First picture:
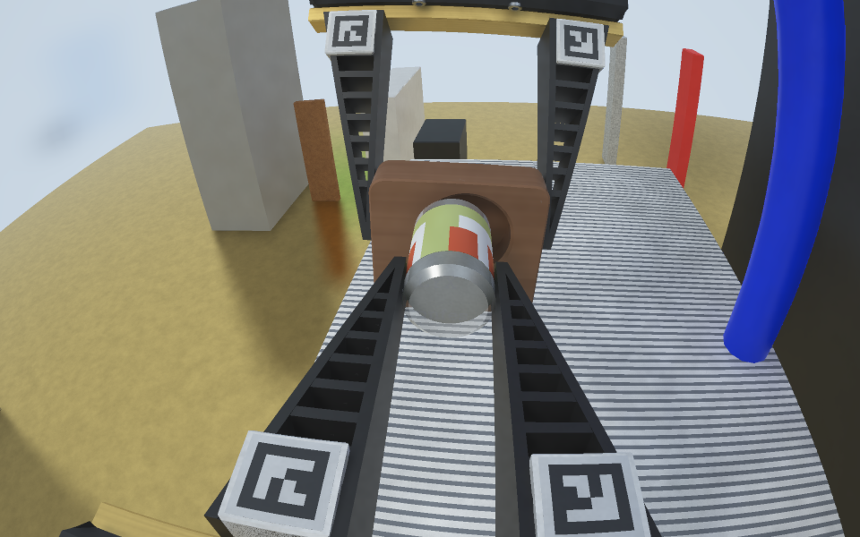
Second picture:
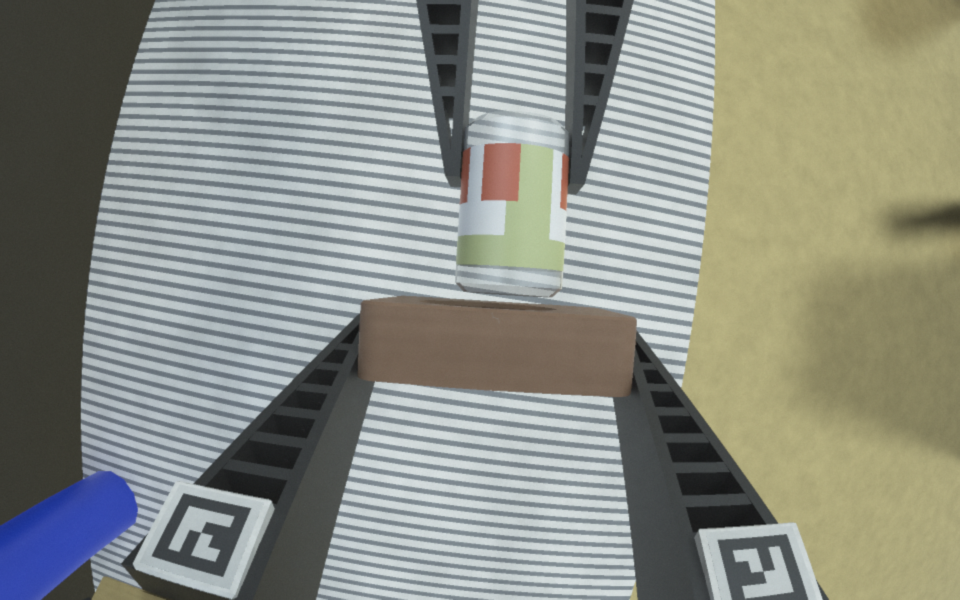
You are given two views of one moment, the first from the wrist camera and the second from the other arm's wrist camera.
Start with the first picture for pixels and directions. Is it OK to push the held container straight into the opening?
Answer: Not yet. Shift the held container 4.3 mm right and 4.4 mm to the far side. Then push it straight in.
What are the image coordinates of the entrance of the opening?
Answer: [465, 237]
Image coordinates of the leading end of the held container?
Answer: [452, 229]
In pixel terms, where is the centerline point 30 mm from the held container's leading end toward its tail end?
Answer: [449, 286]
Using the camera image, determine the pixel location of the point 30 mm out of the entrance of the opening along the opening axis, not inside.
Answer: [465, 293]
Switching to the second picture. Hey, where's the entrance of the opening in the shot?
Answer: [487, 304]
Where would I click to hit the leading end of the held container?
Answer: [507, 294]
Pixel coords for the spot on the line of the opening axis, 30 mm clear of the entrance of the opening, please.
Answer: [495, 176]
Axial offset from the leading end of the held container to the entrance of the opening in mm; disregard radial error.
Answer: 2.8 mm
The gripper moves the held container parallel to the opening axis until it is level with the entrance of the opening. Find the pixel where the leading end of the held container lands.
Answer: [507, 306]
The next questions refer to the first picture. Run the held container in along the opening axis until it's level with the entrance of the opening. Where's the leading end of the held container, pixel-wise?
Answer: [452, 225]
